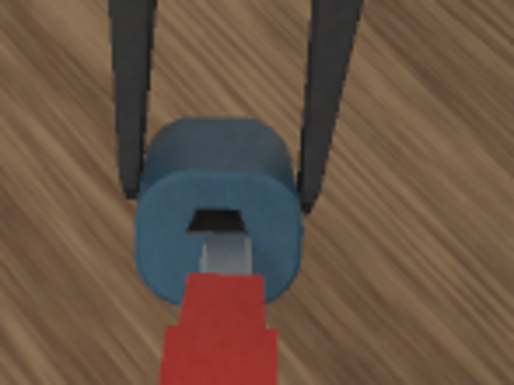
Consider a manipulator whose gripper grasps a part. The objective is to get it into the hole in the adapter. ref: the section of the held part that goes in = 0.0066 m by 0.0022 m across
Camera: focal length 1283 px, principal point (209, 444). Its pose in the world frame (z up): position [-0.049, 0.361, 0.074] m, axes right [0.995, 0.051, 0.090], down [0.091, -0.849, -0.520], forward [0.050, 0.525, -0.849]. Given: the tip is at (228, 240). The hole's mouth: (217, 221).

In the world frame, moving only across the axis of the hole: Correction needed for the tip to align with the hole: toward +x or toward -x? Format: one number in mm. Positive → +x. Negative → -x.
-1.5

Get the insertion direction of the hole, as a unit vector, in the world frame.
[0.00, 0.87, -0.50]

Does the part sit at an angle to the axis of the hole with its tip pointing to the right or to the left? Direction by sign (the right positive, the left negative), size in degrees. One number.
2

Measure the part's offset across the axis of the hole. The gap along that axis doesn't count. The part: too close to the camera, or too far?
Too far

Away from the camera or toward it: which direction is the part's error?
Away from the camera.

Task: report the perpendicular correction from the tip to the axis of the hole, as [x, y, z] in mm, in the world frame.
[-1.5, 0.5, 0.9]

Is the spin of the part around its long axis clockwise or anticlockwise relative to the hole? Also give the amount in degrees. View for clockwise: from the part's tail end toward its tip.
0 deg

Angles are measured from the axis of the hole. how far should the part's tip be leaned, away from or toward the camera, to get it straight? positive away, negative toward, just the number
+6°
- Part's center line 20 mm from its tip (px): (223, 313)
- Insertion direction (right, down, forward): [0.00, -0.48, 0.88]
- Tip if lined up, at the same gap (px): (217, 231)
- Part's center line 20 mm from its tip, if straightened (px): (230, 296)
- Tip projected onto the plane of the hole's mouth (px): (227, 229)
